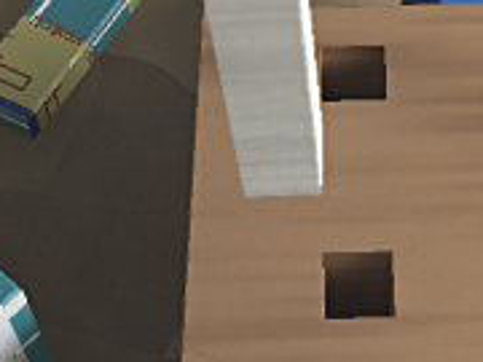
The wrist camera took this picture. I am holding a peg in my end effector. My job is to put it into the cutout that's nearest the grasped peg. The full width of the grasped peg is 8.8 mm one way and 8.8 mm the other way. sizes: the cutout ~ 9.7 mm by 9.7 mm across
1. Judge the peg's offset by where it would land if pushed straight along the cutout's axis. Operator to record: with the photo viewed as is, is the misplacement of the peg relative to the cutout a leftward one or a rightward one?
Leftward
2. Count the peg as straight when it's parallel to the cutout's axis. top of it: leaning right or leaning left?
left
